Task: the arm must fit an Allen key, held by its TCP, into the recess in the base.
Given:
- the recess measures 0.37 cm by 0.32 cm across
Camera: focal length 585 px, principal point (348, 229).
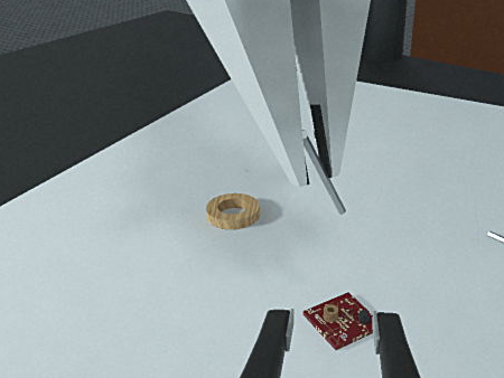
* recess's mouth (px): (331, 309)
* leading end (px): (342, 212)
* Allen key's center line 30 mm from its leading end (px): (310, 150)
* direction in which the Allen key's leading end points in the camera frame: [0.39, 0.76, 0.52]
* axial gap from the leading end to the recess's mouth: 55.5 mm
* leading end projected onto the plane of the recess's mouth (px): (338, 317)
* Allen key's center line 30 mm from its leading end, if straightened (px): (345, 143)

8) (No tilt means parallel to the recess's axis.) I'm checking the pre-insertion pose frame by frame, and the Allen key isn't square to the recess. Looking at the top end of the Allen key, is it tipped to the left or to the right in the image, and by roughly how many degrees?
To the left, about 25°

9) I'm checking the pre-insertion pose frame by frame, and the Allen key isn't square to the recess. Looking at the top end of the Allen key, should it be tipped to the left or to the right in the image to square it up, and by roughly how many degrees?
To the right, about 25°

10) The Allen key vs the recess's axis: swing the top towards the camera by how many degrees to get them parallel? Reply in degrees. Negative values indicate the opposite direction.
-1

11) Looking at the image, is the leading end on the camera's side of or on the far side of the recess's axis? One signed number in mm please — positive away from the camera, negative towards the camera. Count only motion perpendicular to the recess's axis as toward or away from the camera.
-5.1

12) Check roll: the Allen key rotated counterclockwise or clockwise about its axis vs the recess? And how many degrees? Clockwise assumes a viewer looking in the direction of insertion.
Unclear from this view: probably between 7 deg clockwise and 51 deg counterclockwise. I'd look again from closer, or from another side.
